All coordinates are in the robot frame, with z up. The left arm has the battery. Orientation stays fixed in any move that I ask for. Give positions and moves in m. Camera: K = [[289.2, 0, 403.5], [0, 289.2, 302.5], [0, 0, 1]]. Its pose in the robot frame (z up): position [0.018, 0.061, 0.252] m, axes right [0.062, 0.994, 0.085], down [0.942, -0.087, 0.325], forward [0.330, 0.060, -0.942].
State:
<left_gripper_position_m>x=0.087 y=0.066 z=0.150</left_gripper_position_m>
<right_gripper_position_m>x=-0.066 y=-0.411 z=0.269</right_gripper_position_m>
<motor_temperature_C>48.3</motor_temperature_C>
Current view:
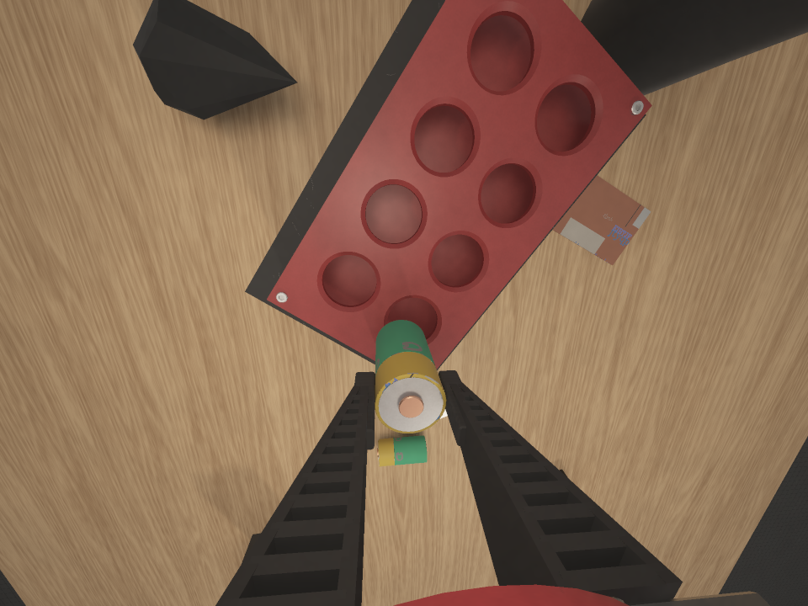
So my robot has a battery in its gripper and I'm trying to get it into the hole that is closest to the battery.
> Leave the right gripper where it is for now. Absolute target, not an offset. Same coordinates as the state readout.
x=-0.066 y=-0.411 z=0.269
